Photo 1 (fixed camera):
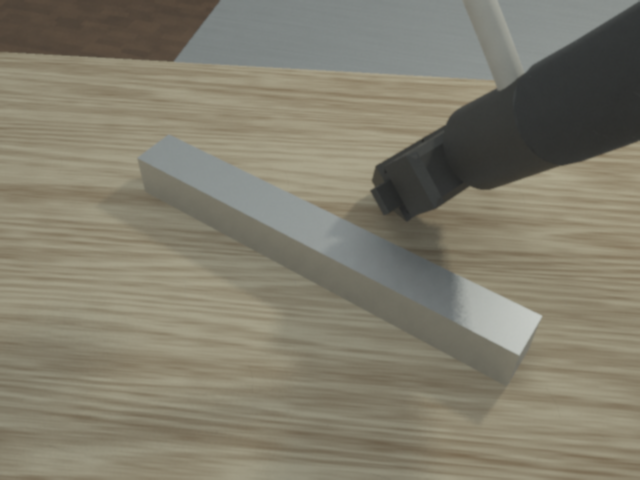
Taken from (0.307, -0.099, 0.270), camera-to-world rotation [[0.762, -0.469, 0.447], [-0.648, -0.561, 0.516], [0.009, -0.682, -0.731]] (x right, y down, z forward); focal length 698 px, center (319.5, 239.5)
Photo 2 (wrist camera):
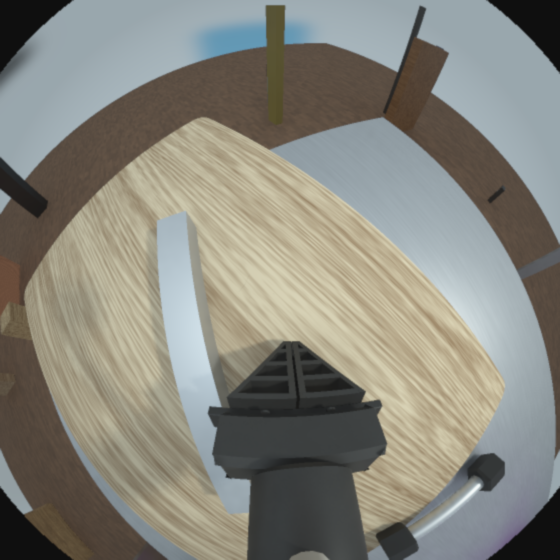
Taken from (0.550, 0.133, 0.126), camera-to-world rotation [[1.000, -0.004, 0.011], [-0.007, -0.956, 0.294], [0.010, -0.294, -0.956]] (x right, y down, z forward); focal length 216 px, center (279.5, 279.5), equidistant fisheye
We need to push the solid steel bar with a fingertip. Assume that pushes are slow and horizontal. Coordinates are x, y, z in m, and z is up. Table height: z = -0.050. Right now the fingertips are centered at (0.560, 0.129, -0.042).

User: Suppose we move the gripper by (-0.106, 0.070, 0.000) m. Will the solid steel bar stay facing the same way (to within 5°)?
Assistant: No.

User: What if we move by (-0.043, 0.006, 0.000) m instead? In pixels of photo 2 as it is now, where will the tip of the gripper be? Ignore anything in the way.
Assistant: (235, 341)

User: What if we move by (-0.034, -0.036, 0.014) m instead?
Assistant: (244, 398)
